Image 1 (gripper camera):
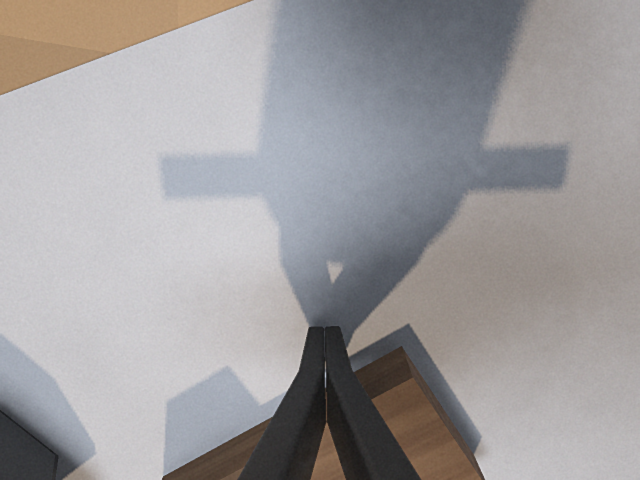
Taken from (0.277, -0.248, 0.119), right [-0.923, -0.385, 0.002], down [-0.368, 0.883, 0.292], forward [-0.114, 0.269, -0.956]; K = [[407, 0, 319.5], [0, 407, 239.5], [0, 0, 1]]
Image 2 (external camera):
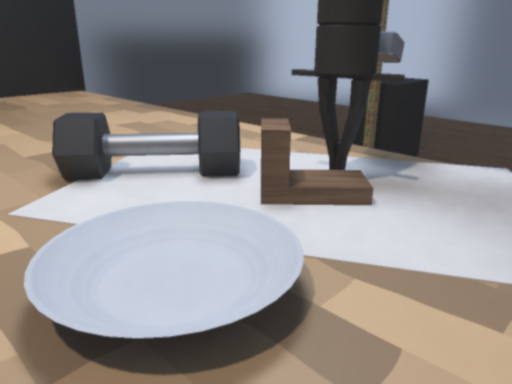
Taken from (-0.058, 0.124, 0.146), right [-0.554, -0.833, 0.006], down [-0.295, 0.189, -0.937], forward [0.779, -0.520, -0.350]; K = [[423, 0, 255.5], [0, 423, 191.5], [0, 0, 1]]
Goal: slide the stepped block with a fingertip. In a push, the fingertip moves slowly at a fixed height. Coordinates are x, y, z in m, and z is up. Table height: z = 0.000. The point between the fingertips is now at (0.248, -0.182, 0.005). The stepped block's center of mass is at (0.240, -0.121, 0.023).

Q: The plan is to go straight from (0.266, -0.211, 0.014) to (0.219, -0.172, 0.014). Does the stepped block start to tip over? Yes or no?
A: No
